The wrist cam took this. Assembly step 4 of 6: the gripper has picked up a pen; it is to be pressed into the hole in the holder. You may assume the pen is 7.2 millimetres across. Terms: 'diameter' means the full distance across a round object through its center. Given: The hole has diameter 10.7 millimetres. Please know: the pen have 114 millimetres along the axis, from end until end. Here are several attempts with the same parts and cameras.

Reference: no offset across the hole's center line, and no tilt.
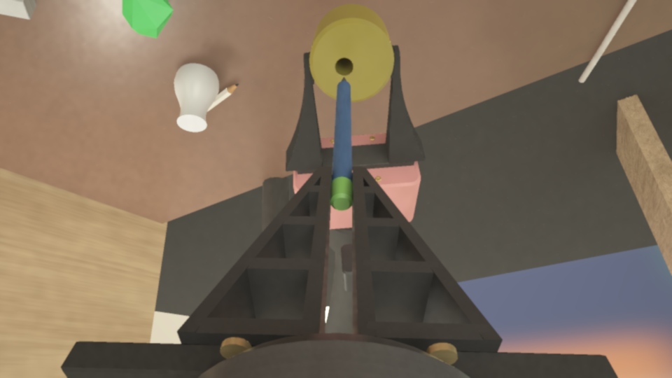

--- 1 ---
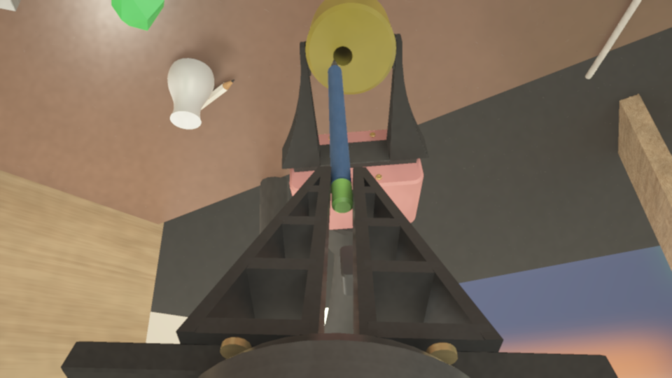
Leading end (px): (334, 60)
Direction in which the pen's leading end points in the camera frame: [-0.03, -0.66, 0.75]

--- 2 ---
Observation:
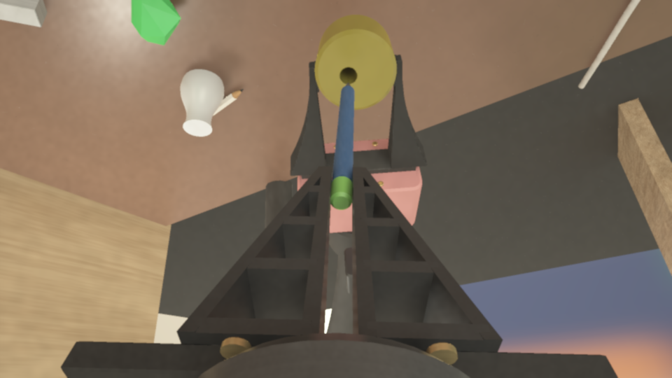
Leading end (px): (348, 83)
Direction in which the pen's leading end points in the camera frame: [0.05, -0.56, 0.83]

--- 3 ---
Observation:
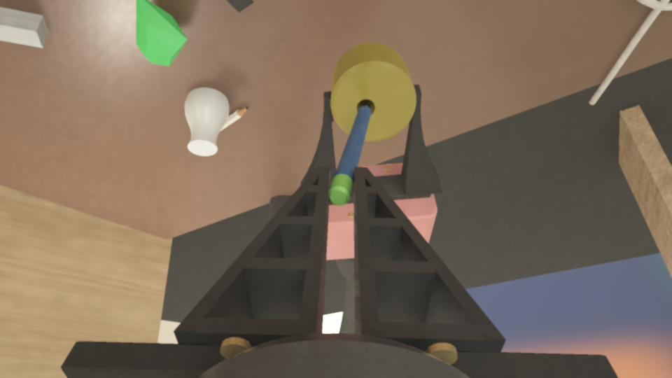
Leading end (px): (366, 105)
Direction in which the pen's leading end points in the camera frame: [0.15, -0.44, 0.89]

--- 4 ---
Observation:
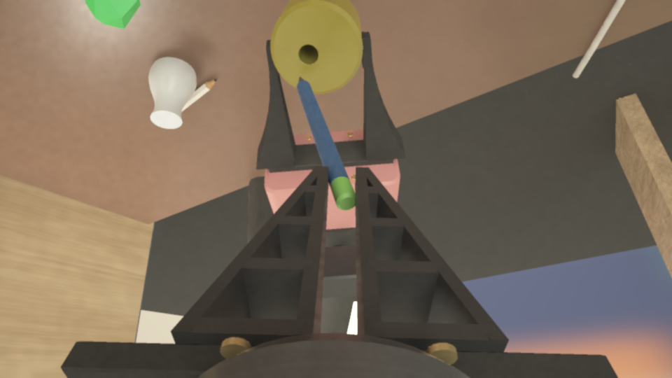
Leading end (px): (299, 77)
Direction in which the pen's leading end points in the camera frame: [-0.21, -0.58, 0.79]

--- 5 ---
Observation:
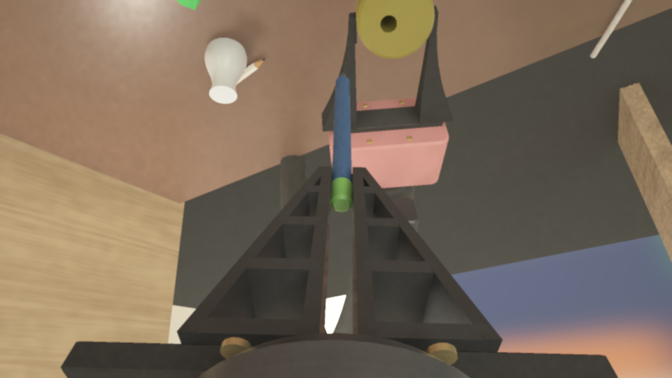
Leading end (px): (342, 72)
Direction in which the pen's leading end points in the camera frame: [0.02, -0.61, 0.79]

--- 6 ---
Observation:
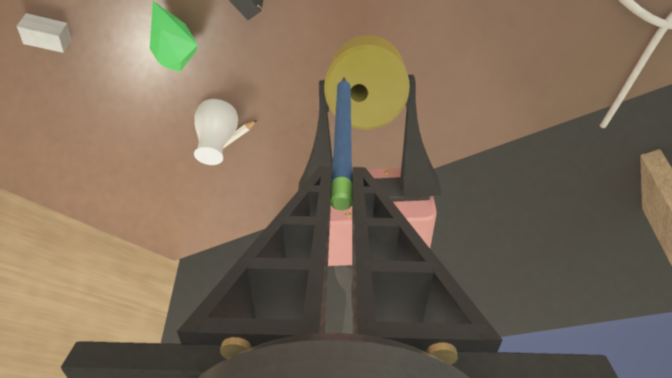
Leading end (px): (344, 77)
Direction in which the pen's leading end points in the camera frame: [0.02, -0.58, 0.81]

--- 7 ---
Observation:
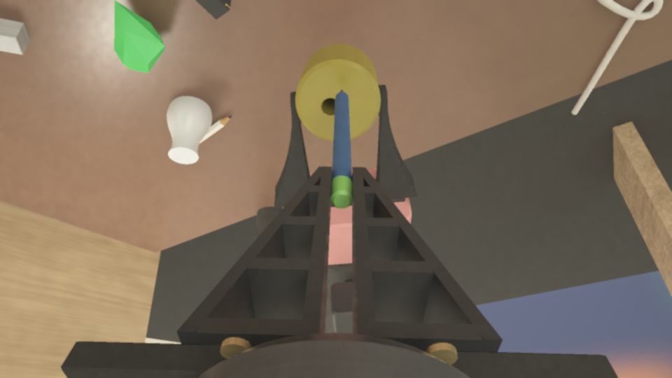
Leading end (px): (341, 90)
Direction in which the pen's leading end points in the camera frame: [0.01, -0.52, 0.85]
